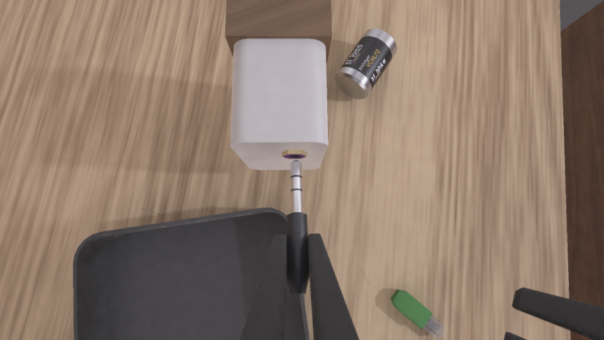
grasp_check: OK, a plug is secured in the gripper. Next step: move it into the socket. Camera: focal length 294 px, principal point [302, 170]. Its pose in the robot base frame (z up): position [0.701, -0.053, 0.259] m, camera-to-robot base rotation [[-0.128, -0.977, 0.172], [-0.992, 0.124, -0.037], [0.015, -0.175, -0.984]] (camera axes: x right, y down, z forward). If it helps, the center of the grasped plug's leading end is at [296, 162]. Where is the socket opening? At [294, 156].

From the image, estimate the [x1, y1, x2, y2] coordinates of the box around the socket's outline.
[288, 155, 300, 157]
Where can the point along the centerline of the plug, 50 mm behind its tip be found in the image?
[297, 256]
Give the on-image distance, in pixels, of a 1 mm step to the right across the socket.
1.8
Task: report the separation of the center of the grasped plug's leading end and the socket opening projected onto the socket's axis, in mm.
3.0 mm
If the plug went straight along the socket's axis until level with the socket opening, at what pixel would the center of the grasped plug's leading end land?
[296, 156]
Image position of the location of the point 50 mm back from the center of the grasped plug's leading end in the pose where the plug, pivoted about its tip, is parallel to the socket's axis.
[296, 256]
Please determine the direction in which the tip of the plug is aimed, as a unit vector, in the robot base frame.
[0.97, -0.11, -0.23]
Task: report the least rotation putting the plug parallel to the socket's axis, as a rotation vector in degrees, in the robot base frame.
[-2, -13, -1]
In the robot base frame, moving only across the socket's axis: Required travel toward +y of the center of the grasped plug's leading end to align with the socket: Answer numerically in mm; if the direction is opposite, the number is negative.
0.9
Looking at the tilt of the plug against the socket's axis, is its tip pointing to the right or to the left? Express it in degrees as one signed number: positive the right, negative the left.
-1
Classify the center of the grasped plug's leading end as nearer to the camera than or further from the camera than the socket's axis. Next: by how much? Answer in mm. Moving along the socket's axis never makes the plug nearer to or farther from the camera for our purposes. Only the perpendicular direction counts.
Unclear from this view: probably between 2.0 mm nearer and 9.0 mm further. A closer look or another angle would help.
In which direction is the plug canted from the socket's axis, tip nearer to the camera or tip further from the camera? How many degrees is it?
further, 13°
